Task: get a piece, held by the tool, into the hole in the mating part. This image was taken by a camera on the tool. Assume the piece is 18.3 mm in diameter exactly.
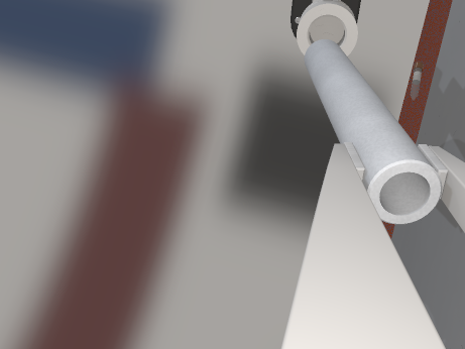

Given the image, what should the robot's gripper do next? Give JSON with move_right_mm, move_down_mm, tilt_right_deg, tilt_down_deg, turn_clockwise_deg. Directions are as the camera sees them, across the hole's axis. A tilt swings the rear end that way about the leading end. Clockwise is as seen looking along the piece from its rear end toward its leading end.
{"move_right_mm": 1.2, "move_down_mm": -5.8, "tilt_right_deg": -9, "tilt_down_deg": -1, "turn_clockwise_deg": 0}
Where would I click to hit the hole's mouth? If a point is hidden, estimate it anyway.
(326, 34)
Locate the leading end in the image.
(323, 58)
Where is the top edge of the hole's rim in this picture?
(328, 16)
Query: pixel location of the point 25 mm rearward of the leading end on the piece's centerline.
(332, 73)
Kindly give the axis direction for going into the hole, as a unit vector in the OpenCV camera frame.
[0.17, -0.41, 0.89]
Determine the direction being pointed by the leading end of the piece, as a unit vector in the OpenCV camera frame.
[0.01, -0.43, 0.90]
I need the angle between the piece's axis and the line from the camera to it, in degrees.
17.3
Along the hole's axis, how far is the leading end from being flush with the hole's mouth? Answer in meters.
Unclear when looking along the axis: roughly 0.022 to 0.050 m. A side view would help.
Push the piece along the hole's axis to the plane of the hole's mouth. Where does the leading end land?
(323, 45)
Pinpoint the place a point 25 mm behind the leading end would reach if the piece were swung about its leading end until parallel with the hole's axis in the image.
(322, 71)
